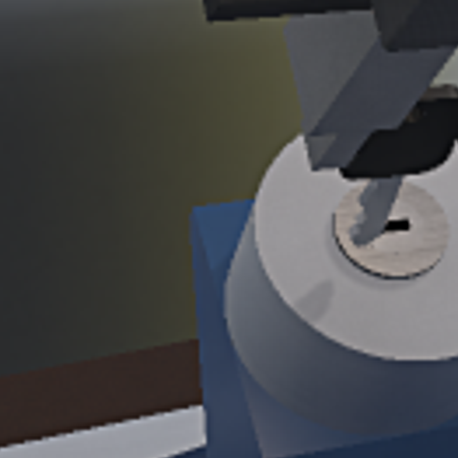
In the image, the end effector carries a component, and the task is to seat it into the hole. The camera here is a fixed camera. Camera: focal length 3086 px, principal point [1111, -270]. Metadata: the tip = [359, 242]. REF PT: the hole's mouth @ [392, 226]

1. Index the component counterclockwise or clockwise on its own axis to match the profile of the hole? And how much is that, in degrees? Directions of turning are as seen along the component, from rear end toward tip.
Can't tell exactly from this view: somewhere between 16° clockwise and 13° counterclockwise. I'd look again from closer, or from another side.
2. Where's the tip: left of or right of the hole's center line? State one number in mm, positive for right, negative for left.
-4.7
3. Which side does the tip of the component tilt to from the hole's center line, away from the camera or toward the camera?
Toward
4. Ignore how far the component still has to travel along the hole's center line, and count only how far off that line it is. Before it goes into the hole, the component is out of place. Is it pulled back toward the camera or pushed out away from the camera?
Pulled back
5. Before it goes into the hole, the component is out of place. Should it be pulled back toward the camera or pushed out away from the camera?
Pushed out
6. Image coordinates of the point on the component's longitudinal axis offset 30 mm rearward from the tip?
[398, 140]
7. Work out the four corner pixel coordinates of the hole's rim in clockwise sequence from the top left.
[373, 223], [408, 218], [411, 229], [376, 234]
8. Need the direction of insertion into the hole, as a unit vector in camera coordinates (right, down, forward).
[-0.39, 0.65, 0.65]
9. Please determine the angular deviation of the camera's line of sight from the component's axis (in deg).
41°
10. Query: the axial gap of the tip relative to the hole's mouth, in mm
3.0 mm
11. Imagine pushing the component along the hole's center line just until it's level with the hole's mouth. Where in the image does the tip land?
[355, 250]
